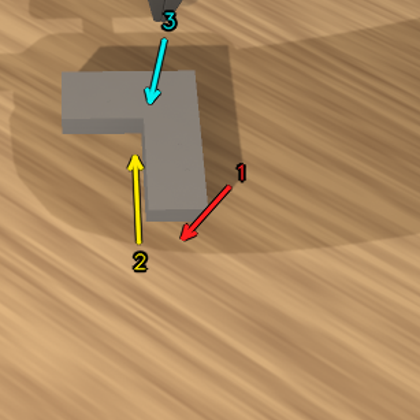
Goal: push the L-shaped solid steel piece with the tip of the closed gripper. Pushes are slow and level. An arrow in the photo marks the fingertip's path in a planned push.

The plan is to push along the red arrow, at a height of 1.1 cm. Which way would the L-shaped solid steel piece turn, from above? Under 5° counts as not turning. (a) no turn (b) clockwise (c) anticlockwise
b
